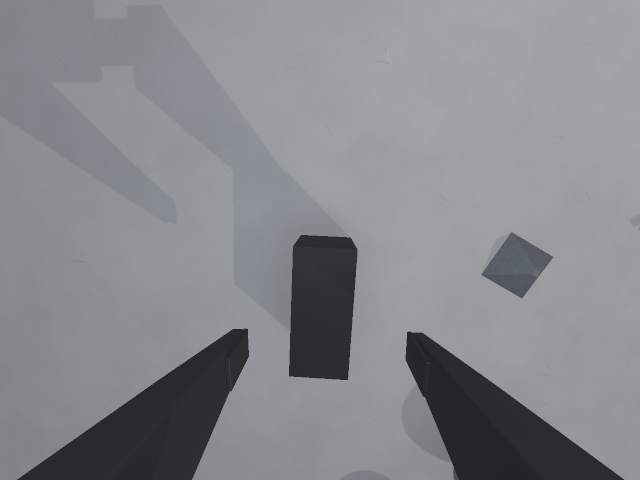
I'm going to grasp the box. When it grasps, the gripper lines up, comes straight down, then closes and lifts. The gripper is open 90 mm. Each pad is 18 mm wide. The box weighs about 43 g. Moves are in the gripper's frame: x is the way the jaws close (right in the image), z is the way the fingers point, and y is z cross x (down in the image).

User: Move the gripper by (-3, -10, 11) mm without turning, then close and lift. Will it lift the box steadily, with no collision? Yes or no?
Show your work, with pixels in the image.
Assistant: Open fingertips: (248, 316) and (396, 319)
Their height above the table: 57 mm
Way in: clear.
Between the pads: nothing. They close 8 mm short of it.
Answer: No
